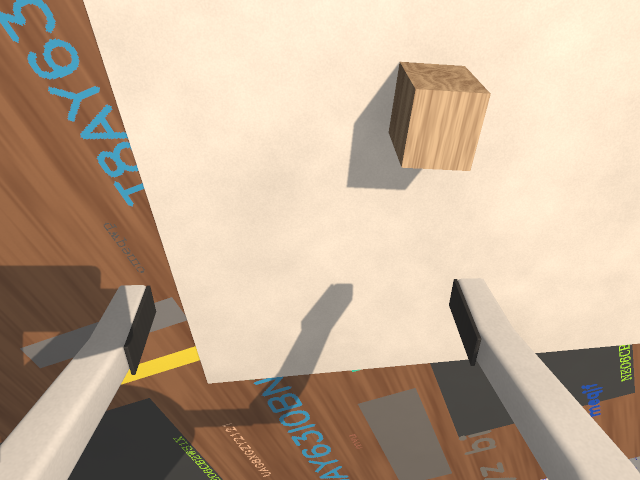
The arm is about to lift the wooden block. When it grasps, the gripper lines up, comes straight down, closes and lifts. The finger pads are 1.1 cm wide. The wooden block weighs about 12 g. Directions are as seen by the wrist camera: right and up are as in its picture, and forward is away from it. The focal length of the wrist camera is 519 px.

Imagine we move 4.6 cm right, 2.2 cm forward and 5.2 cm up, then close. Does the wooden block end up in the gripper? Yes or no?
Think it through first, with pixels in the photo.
Open fingertips: [301, 145] and [561, 142]
Their height above the table: 2.0 cm
Way in: clear.
The fingers overlap it by 1.1 cm from their tips.
Width at the pads: 2.4 cm
Once gripped, the pads press on it head-on.
Weight: about 12 g
Center of mass: [434, 115], 1.1 cm horizontally from the middle of where it's gripped
The pads can hold that.
Answer: Yes

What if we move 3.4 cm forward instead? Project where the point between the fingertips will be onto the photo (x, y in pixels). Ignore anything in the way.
[306, 285]

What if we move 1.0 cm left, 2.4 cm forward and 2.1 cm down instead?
[278, 346]

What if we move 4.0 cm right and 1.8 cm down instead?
[431, 351]

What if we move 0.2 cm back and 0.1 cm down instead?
[303, 300]
